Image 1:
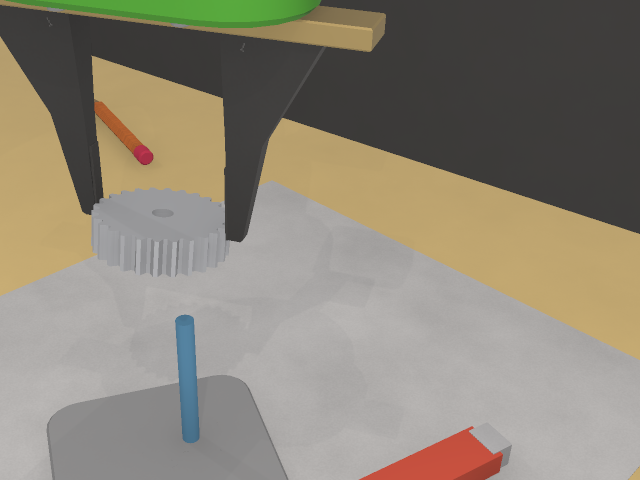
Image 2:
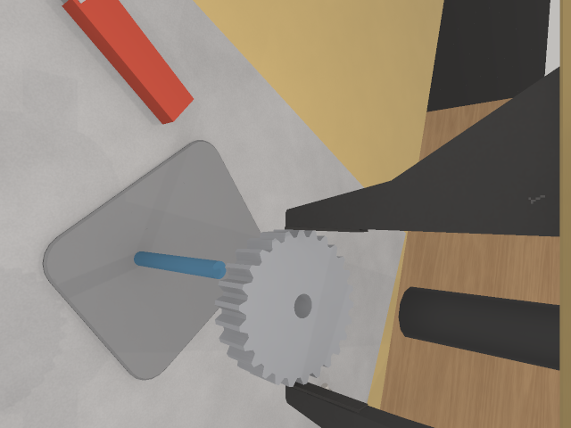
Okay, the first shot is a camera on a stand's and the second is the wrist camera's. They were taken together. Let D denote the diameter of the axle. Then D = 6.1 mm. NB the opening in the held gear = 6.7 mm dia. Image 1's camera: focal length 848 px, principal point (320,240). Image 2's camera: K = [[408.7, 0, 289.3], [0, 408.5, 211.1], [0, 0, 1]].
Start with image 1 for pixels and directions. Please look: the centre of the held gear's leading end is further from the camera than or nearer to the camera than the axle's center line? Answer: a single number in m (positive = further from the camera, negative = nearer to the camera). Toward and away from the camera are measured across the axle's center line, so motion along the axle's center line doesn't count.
0.003
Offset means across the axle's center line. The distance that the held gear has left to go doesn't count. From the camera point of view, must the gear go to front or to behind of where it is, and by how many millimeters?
To front, 3 mm
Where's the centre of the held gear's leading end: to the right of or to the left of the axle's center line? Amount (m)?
Left, 0.006 m
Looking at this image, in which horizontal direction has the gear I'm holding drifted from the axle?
To the left.
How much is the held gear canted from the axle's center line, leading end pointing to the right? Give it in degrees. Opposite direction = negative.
-6
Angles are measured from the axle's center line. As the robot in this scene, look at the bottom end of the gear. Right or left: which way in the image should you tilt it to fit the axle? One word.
right
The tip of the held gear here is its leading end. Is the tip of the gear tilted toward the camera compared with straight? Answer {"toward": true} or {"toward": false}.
{"toward": true}
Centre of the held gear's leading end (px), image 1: (161,246)
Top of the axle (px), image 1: (184,320)
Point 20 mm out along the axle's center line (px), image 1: (181,269)
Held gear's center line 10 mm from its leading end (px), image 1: (162,217)
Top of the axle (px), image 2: (219,270)
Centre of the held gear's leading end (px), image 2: (277,301)
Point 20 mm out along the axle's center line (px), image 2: (261,276)
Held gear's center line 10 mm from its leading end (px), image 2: (299,305)
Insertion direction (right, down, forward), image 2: [-0.75, 0.00, 0.66]
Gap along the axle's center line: 0.027 m
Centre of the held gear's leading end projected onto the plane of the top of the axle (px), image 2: (218,289)
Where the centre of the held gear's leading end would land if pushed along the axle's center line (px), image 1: (166,316)
